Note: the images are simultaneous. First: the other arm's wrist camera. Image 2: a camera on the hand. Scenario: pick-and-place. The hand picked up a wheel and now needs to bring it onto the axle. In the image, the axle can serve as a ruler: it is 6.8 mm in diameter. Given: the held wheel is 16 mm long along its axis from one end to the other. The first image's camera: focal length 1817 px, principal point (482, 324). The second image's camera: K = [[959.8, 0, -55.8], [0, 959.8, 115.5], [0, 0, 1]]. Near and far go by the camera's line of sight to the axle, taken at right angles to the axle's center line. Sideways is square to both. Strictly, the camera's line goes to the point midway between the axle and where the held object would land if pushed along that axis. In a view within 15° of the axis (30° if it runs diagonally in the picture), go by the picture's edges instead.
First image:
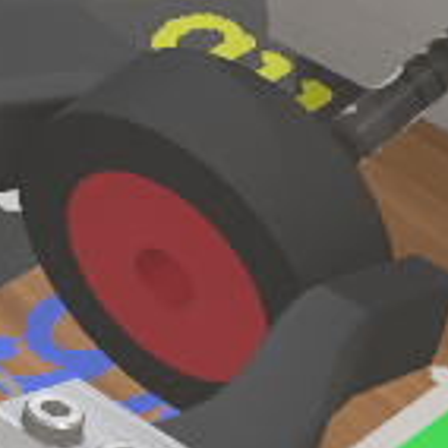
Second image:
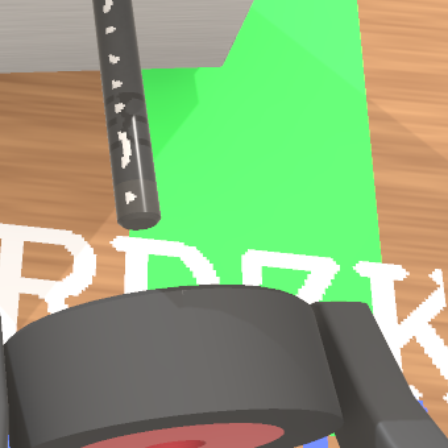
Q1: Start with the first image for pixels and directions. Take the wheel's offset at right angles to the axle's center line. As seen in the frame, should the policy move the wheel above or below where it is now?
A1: Below
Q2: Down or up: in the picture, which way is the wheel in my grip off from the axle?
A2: up
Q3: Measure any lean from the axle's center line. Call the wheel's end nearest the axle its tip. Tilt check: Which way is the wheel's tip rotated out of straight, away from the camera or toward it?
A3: The tip is rotated 3° away from the camera.
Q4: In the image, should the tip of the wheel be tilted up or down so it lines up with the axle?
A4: down
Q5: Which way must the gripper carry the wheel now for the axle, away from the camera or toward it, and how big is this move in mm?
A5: Away from the camera, 1.1 mm.
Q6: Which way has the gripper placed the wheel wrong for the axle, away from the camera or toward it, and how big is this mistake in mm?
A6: Toward the camera, 1.1 mm.
